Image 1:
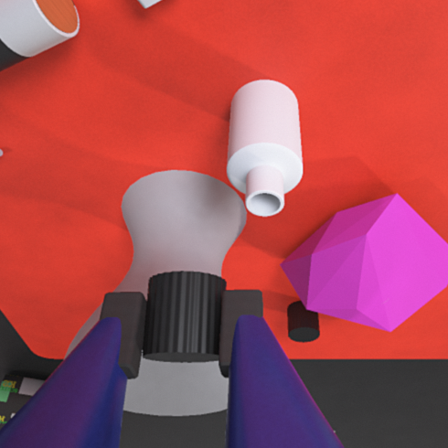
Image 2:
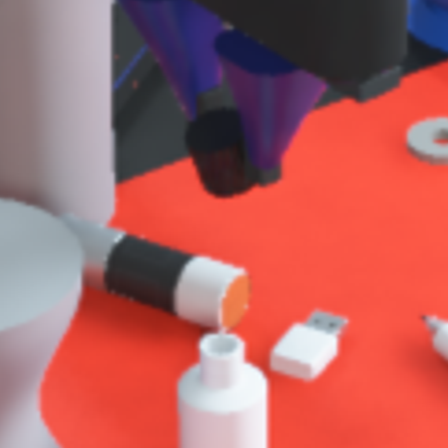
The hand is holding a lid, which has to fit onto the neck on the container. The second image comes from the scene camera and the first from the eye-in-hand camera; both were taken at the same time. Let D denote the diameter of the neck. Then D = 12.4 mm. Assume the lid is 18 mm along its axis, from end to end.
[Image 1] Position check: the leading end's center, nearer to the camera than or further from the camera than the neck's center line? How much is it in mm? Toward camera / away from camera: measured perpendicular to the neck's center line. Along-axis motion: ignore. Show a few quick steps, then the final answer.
Image 1: leading end at (187, 281), neck at (264, 203)
Image 2: leading end at (232, 175), neck at (220, 345)
Let g be the gap along the axis, d the offset away from image 1's camera, and s the offset to the right in image 1
s ≈ -19.8 mm
In image 1 it looks 18.6 mm out along the axis: 0.74 g + 0.67 d + 0.06 s = 18.6
In image 2 it looks 47.7 mm out along the axis: 0.81 g - 0.28 d - 0.51 s = 47.7
Solving: g = 41.0 mm, d = -15.7 mm
Final answer: 15.7 mm nearer

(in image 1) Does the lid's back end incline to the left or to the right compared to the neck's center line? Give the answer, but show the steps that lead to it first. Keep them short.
Leading end at (187, 281)
10 mm back along its center line: (185, 324)
If it were straight, that would be at (183, 319)
The difference has a component of 1.5 px to the right
At about 4.4 px/mm, that's 1.5 / 4.4 = 0.3 mm
Its back end leans asin(0.3 / 10) = 2° that way, so its leading end points to the left
Final answer: right

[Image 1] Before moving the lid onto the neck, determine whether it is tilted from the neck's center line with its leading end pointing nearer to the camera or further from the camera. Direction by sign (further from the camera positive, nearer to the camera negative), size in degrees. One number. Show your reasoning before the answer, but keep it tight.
If it were straight, the lid would be seen about 57° from end-on
It's seen about 75° from end-on
Its back end leans 75 - 57 = 18° further from the camera, so its leading end points nearer to the camera
Final answer: -18
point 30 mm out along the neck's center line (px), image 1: (264, 283)
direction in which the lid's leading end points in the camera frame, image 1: [0.00, -0.91, 0.41]
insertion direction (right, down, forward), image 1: [0.01, -0.74, 0.68]
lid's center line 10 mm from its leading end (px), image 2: (223, 149)
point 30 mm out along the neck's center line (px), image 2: (219, 257)
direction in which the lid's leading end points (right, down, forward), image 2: [0.29, 0.56, 0.78]
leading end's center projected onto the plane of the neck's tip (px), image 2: (234, 295)
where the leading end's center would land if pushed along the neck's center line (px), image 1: (201, 164)
